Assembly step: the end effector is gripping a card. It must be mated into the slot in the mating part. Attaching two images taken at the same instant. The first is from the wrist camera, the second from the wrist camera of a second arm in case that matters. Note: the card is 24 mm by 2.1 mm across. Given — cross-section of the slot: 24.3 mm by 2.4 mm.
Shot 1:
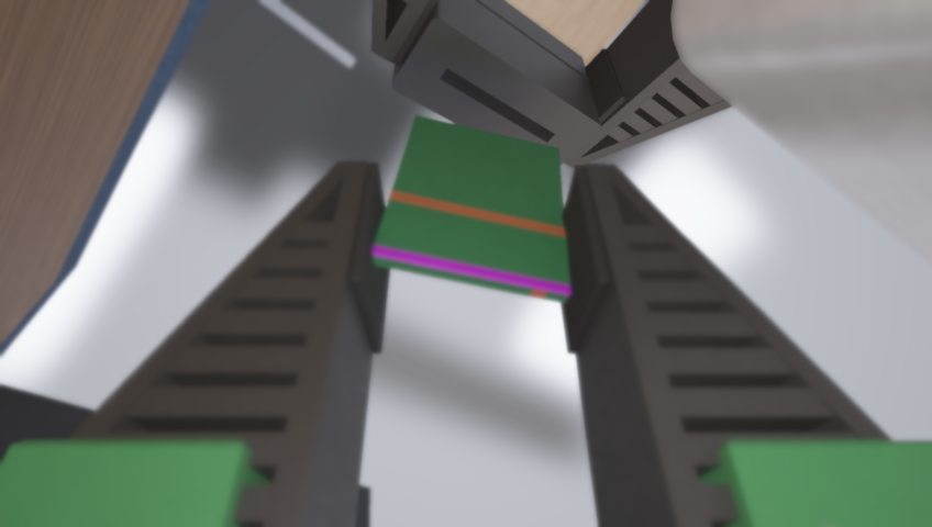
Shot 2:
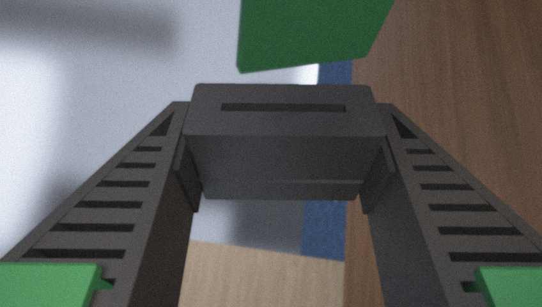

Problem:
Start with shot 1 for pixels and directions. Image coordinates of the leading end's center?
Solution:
(486, 136)
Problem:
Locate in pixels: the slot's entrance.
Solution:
(500, 108)
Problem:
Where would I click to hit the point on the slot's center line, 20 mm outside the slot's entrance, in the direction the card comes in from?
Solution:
(506, 187)
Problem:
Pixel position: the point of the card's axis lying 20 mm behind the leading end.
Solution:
(478, 215)
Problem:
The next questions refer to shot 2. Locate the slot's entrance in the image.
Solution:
(283, 107)
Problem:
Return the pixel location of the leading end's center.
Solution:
(305, 62)
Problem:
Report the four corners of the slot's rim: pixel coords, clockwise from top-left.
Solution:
(221, 102), (344, 104), (346, 112), (220, 111)
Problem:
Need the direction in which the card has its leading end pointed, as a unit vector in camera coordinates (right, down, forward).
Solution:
[-0.16, 0.58, 0.80]
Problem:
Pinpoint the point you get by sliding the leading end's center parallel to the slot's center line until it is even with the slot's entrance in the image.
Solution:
(300, 107)
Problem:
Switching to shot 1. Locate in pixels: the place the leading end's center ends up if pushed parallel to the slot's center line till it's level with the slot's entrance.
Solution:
(485, 99)
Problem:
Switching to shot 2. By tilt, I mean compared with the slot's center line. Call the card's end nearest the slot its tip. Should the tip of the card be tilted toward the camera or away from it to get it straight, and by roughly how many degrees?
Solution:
Toward the camera, 3°
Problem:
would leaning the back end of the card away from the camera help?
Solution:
yes
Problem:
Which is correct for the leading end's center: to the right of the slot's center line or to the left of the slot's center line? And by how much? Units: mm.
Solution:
3.3 mm right
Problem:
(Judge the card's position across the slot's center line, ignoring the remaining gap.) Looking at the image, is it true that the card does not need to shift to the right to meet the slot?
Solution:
Yes
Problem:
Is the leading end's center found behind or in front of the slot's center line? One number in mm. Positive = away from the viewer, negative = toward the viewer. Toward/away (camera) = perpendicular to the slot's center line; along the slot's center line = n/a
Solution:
0.5
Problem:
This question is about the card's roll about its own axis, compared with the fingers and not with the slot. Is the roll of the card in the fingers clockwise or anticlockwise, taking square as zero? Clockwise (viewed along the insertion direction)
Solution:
clockwise
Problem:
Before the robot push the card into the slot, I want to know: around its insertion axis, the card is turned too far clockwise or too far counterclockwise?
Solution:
Too far counterclockwise
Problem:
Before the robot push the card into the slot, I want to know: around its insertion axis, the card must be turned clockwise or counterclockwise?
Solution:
Clockwise
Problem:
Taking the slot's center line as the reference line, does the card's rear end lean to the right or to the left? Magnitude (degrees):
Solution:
9 degrees right
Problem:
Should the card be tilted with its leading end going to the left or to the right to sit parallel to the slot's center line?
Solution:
right
